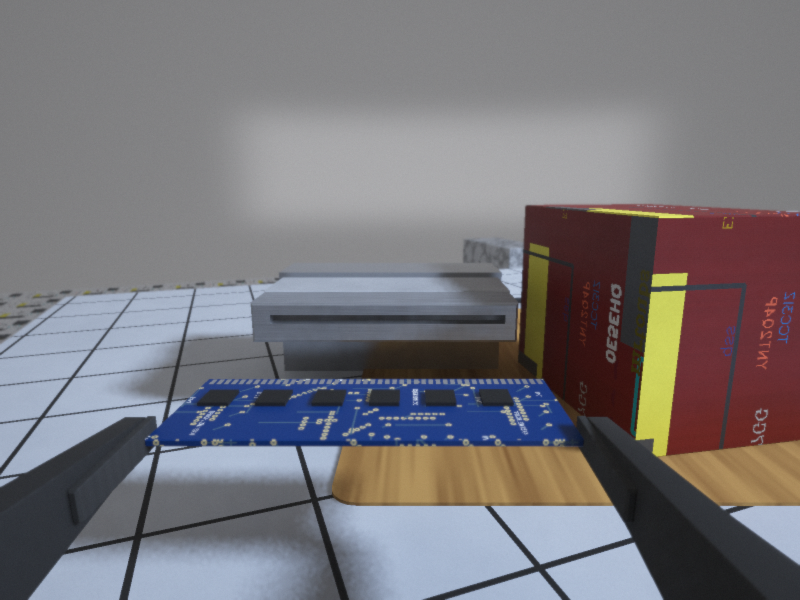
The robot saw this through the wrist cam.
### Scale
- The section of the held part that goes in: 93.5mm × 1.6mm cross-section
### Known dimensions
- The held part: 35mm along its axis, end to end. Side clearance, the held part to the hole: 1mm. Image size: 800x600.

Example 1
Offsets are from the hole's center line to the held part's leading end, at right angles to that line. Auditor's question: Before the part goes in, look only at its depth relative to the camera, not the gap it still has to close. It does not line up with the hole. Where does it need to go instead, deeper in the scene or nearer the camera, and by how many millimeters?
Nearer the camera, 0.8 mm
